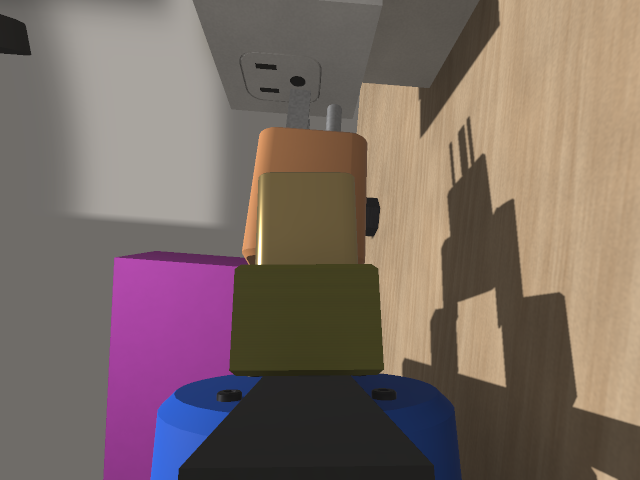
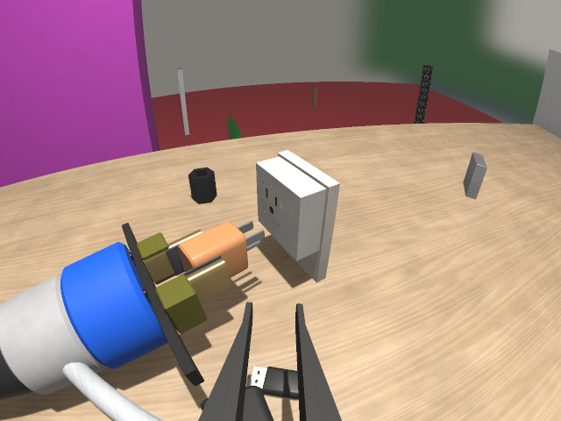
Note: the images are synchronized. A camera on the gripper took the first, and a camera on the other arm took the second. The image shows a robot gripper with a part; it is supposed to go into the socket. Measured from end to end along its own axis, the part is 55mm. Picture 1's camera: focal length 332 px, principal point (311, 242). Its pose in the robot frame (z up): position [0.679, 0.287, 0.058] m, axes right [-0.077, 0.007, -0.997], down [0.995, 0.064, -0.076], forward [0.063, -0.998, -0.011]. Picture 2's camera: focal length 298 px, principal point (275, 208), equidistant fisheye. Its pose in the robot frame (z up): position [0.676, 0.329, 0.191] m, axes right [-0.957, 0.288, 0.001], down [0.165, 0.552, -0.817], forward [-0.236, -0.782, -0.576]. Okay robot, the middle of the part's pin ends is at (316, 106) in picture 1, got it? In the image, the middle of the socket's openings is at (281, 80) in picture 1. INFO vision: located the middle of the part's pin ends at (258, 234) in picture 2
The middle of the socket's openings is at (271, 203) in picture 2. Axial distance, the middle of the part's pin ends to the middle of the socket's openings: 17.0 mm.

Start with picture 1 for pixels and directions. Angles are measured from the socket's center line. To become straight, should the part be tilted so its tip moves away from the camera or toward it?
It should be tilted so its tip moves toward the camera.

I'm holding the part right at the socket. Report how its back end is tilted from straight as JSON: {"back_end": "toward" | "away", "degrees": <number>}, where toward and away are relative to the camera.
{"back_end": "toward", "degrees": 8}

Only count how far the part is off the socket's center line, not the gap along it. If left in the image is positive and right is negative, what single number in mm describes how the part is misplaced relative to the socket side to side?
-12.8 mm

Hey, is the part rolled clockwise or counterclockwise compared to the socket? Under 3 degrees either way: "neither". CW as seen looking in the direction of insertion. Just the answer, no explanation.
neither

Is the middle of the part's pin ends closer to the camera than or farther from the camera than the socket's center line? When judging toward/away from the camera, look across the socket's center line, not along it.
Closer

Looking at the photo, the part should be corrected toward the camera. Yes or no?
No

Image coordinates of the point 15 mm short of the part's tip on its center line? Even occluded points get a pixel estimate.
(313, 145)

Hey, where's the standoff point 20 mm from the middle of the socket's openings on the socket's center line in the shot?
(276, 129)

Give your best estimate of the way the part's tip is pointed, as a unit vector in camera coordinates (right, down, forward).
[0.07, -0.94, 0.33]

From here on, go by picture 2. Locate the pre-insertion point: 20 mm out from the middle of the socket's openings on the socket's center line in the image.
(246, 212)

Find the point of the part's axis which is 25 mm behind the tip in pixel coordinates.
(228, 250)

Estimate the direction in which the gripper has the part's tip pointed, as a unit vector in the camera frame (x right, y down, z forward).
[0.77, -0.37, 0.53]

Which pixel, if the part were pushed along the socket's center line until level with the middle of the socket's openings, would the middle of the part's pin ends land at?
(279, 226)

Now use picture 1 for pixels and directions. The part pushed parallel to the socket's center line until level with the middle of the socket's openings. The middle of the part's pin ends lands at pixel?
(320, 61)
